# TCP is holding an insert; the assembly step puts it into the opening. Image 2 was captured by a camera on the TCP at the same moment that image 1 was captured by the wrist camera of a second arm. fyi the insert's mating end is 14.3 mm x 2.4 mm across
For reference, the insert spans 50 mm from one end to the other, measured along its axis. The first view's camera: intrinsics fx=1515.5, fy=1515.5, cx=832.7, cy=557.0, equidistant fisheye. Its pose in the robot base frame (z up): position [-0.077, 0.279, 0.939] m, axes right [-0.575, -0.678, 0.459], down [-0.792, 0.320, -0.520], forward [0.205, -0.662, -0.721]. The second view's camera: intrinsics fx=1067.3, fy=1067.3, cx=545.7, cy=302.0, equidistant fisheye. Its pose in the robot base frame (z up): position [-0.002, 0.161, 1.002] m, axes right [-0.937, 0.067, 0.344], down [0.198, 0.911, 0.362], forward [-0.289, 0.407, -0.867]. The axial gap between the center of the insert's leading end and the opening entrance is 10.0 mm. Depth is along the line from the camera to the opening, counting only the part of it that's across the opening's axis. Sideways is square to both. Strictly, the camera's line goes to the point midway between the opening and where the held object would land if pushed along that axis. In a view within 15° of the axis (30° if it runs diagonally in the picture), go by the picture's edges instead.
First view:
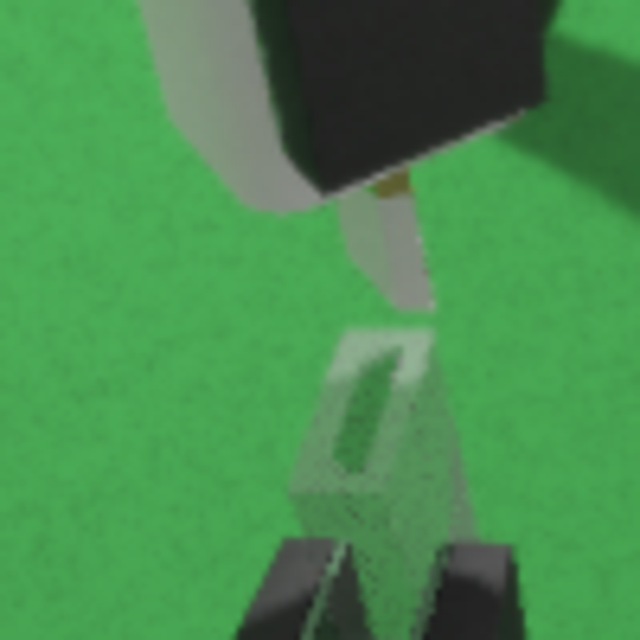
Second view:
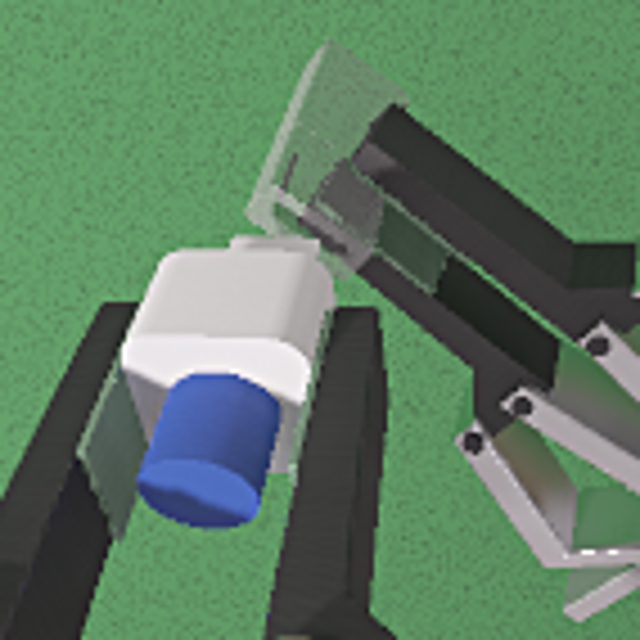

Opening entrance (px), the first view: (363, 406)
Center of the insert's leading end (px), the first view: (384, 277)
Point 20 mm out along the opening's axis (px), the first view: (316, 220)
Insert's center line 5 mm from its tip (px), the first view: (374, 230)
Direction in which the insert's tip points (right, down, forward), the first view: [-0.02, 0.66, 0.75]
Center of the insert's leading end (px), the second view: (277, 243)
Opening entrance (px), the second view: (308, 233)
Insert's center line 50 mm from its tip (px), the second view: (198, 493)
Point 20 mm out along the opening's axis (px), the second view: (284, 313)
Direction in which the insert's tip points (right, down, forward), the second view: [0.01, -0.64, 0.77]
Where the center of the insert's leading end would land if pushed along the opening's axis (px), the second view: (290, 206)
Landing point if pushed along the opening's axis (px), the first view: (404, 365)
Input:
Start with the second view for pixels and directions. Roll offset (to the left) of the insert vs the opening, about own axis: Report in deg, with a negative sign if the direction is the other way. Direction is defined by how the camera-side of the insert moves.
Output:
+41
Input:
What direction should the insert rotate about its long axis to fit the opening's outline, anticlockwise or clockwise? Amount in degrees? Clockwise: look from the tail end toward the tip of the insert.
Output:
Clockwise, 41°
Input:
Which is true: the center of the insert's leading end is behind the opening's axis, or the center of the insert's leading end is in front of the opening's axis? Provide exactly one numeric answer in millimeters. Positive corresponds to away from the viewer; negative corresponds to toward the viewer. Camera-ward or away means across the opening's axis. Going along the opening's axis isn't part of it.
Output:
-4.2
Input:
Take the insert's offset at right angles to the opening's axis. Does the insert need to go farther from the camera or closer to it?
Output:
Farther from the camera, by 4.2 mm.
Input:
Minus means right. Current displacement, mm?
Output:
4.2 mm
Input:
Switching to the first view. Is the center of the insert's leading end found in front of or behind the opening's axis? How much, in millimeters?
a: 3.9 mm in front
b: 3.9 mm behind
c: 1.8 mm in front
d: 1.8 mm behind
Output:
b
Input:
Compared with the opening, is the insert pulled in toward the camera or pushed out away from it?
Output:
Pushed out
